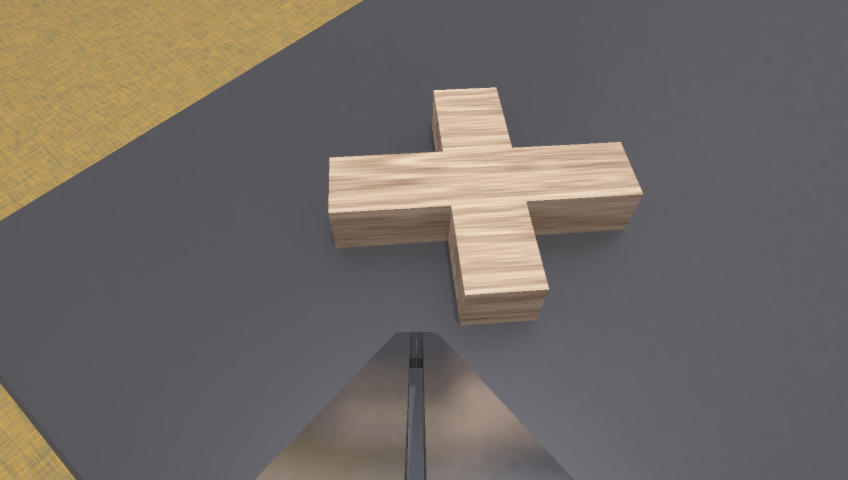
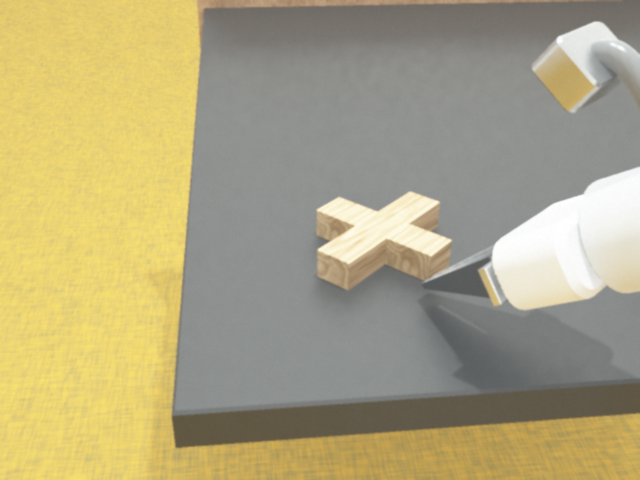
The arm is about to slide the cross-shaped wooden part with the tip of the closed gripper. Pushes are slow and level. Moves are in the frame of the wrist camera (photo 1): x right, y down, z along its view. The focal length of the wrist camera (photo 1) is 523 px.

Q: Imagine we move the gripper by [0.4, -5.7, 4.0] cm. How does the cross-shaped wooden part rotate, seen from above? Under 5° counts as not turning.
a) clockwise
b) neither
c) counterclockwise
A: a

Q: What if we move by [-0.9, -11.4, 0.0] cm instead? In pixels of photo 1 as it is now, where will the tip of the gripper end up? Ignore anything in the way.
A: [389, 0]

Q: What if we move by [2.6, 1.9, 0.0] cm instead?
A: [493, 391]

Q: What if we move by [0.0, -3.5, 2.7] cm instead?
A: [416, 234]
